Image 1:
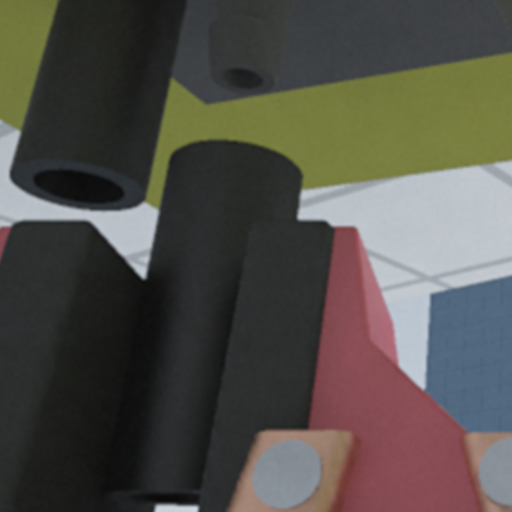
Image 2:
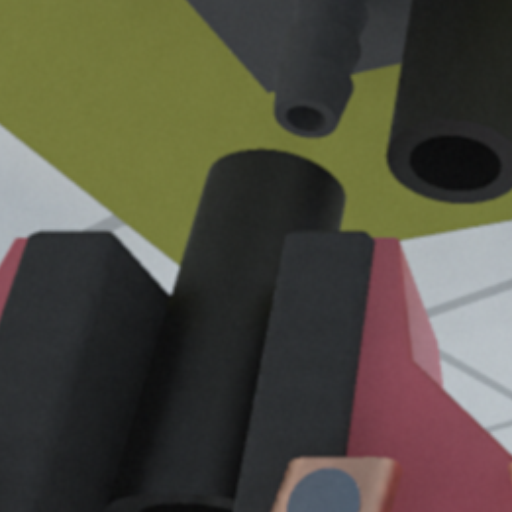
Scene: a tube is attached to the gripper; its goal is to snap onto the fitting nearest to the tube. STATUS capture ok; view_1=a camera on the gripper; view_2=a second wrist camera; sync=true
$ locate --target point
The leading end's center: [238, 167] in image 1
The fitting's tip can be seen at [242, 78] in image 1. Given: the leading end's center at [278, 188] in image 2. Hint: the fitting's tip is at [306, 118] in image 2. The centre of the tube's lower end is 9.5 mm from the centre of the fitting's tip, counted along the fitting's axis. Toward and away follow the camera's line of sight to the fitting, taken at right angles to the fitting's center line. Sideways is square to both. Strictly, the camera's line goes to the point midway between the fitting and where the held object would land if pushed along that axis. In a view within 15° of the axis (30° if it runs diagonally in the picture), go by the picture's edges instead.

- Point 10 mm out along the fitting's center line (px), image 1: [227, 167]
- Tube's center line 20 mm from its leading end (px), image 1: [204, 370]
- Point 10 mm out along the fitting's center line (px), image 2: [286, 200]
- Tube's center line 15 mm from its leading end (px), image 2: [243, 331]
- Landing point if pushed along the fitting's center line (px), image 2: [297, 111]
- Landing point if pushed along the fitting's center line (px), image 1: [251, 84]

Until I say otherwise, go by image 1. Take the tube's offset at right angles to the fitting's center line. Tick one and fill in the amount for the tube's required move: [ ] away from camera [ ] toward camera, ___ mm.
Toward camera, 0.9 mm

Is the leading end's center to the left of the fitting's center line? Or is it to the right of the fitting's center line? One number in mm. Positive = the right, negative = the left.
0.9

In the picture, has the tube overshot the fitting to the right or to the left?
It has overshot to the right.
